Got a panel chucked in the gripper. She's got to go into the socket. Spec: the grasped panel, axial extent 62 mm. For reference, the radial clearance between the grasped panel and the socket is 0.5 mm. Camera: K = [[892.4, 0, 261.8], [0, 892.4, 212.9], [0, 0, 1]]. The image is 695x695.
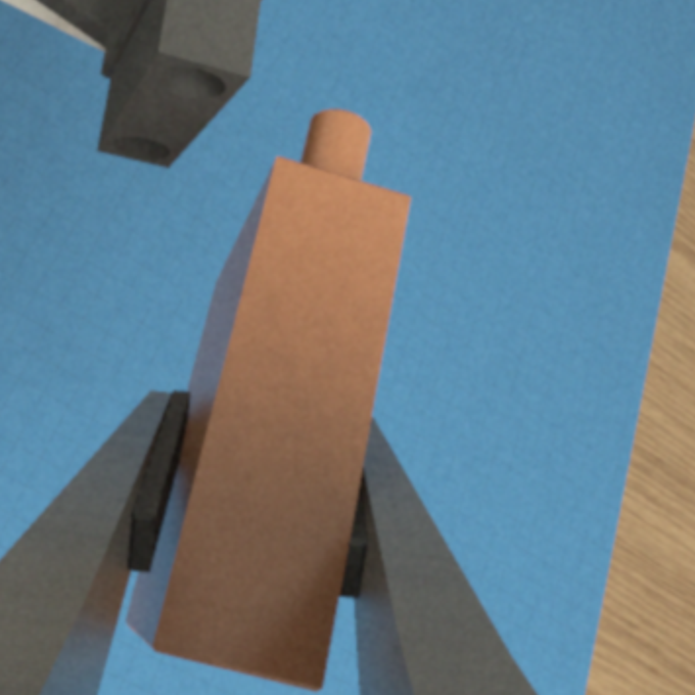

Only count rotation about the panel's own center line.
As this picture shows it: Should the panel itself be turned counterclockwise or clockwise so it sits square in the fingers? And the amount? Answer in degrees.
counterclockwise, 9°
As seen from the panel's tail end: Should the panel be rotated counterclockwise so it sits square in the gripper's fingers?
yes
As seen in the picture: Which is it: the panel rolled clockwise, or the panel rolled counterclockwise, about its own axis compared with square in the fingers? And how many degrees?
clockwise, 9°
